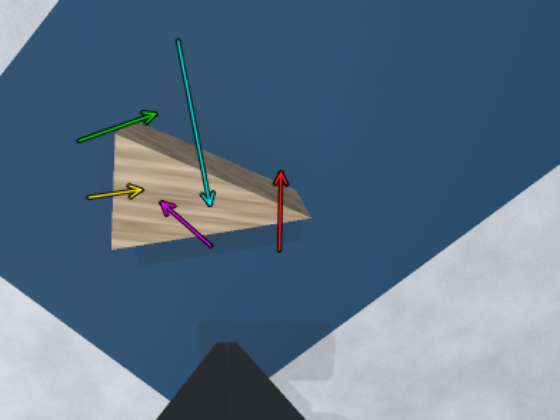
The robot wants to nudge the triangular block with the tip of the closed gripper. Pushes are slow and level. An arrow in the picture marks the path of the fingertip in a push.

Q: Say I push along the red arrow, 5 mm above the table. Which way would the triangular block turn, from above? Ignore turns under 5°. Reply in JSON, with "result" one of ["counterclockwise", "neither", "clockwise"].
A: {"result": "counterclockwise"}

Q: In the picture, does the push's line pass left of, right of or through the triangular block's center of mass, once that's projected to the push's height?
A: Right of it

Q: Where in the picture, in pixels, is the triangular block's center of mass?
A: (183, 188)

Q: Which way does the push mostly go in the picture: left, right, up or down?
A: up

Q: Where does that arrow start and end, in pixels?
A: From (279, 250) to (280, 172)
